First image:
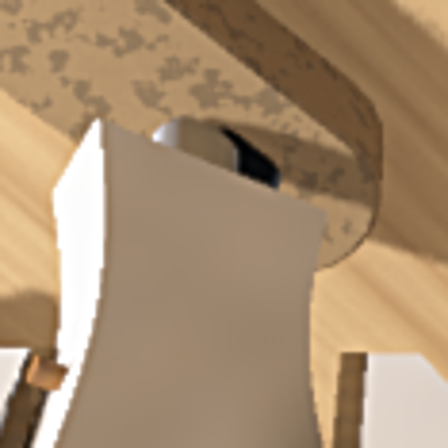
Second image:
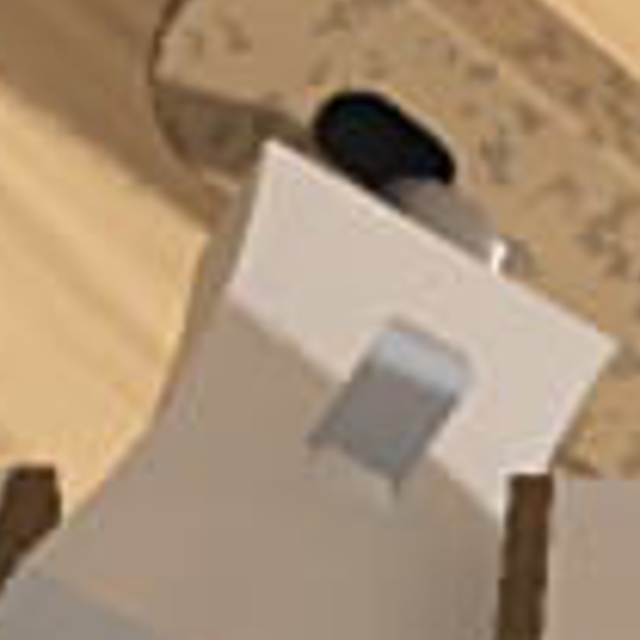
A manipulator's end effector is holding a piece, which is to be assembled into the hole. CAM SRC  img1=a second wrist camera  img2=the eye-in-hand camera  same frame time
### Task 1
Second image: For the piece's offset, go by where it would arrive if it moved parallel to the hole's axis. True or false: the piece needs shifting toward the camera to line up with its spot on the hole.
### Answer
True

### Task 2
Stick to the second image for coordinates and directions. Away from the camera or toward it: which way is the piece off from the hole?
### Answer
away

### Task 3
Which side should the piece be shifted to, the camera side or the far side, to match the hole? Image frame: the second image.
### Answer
The camera side, 3.3 mm.

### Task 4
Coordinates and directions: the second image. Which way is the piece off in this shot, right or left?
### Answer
It's off to the right.

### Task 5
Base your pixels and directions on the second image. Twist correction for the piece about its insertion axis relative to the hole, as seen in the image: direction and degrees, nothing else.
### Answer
clockwise 12°

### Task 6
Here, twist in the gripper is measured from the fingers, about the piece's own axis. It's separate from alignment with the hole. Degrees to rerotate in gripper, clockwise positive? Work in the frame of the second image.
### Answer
-30°

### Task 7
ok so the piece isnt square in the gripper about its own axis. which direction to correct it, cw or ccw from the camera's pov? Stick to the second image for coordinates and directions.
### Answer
ccw

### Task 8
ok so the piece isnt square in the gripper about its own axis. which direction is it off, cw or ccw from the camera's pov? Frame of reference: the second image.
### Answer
cw

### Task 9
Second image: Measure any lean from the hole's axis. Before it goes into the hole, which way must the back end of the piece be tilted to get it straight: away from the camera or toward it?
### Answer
The back end must be tilted 3° away from the camera.

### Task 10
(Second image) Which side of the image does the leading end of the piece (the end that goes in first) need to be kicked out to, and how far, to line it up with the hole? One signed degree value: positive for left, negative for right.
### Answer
7°
